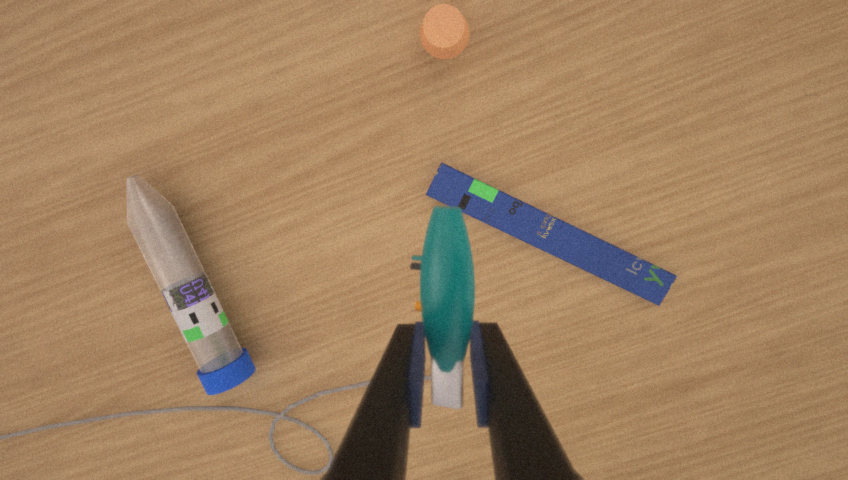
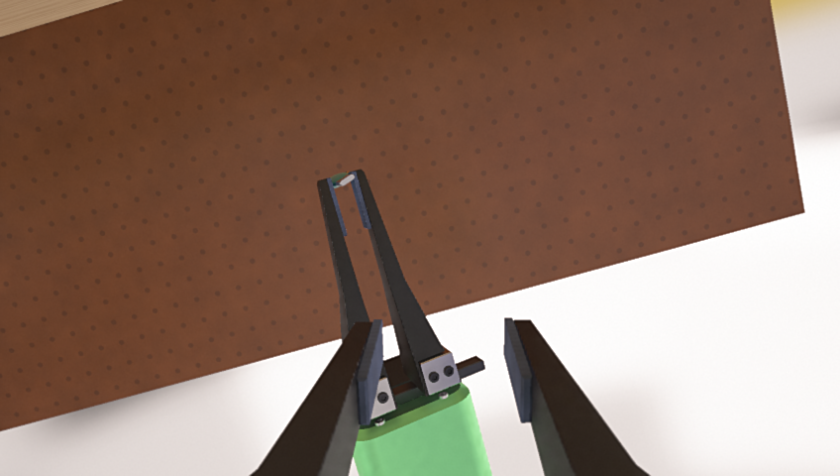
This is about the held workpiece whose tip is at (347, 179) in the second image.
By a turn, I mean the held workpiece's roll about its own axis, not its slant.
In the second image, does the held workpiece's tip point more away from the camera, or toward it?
Toward
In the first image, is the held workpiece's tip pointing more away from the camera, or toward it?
Away
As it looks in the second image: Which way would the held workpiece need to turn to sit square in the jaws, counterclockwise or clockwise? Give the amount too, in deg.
17.7° clockwise
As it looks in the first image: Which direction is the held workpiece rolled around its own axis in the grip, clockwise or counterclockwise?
Clockwise
